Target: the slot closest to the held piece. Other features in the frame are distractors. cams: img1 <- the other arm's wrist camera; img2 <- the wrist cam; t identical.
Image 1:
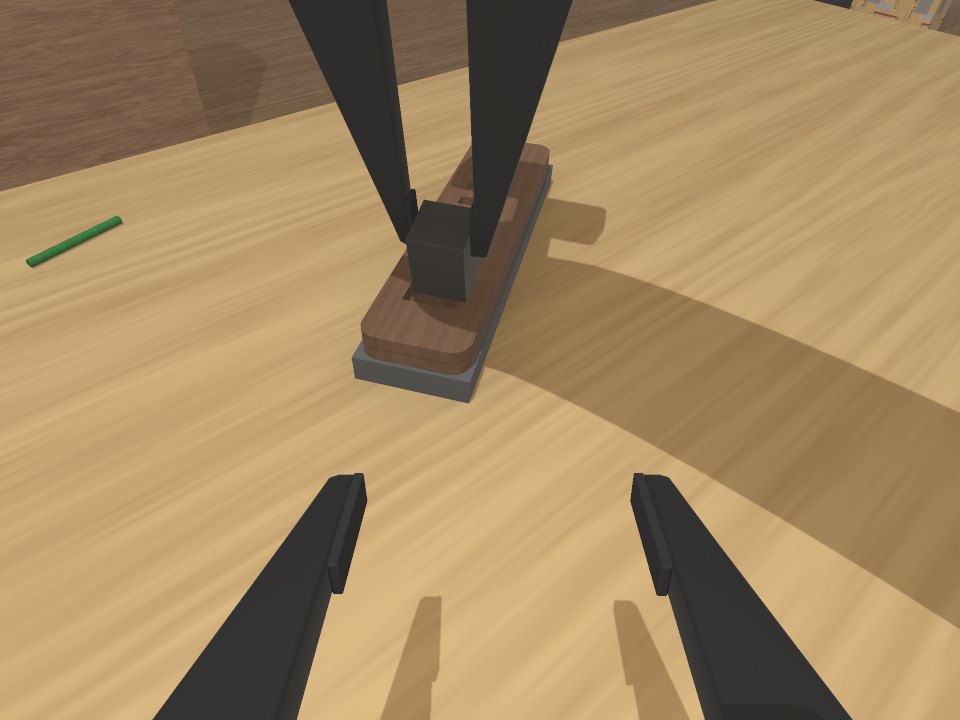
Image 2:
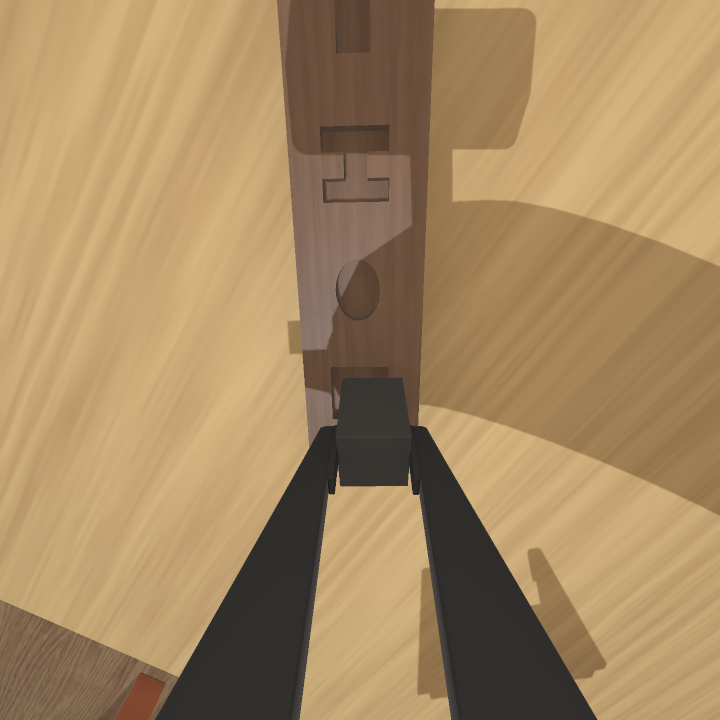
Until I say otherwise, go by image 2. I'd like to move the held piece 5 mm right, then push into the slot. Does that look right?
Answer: No. That move goes the wrong way. Tilt the held piece's rear end 13° towards the camera, pivoting on its leading end. Move the held piece 5 mm left. Then slide it straight in.

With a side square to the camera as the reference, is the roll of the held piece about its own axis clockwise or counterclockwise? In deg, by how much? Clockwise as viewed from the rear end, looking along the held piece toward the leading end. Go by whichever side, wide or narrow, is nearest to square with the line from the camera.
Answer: 1° clockwise
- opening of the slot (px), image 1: (436, 288)
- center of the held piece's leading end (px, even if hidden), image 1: (447, 277)
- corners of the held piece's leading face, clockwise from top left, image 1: (430, 254), (478, 264), (465, 302), (415, 292)
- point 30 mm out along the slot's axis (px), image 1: (435, 223)
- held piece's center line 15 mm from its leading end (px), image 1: (445, 251)
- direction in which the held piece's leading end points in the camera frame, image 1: [0.02, 0.53, 0.85]
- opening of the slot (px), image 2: (359, 393)
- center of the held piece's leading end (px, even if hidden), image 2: (372, 401)
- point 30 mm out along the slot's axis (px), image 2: (356, 433)
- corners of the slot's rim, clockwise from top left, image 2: (330, 367), (388, 366), (387, 419), (332, 419)
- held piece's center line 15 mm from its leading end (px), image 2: (372, 429)
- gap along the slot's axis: 6 mm
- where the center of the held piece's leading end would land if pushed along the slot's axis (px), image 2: (372, 394)
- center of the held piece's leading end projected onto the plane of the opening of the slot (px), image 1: (447, 290)

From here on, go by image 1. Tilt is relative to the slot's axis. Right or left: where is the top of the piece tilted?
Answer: left
